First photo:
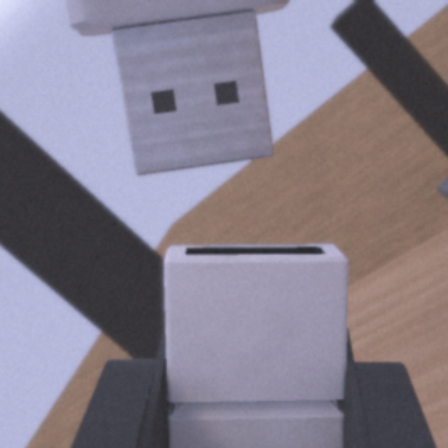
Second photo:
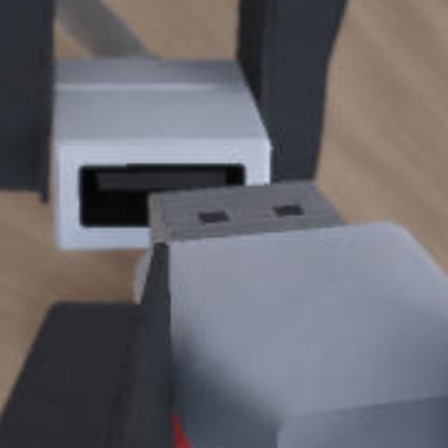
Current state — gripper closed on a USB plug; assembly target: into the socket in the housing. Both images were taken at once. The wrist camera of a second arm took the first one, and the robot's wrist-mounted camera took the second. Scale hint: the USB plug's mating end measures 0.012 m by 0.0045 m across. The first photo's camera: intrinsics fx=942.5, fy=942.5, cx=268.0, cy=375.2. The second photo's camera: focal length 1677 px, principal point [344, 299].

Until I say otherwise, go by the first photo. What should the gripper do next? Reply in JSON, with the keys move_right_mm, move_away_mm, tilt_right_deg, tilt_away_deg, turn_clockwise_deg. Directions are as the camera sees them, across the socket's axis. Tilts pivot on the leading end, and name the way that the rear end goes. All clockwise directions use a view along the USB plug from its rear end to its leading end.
{"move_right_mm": 4.4, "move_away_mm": 1.4, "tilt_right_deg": 8, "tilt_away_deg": 0, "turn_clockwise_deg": 2}
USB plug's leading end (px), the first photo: [204, 165]
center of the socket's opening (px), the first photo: [254, 250]
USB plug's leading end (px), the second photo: [231, 214]
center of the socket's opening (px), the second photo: [163, 195]
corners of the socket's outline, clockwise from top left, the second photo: [78, 164], [247, 162], [245, 226], [79, 228]
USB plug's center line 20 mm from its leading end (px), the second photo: [308, 331]
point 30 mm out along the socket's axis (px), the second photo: [195, 371]
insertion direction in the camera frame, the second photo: [-0.16, -0.40, 0.90]
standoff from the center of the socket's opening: 8 mm
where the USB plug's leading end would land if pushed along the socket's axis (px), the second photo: [221, 178]
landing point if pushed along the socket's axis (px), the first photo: [206, 253]

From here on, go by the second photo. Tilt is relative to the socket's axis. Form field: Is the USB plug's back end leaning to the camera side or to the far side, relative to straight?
The back end leans 2° to the far side.
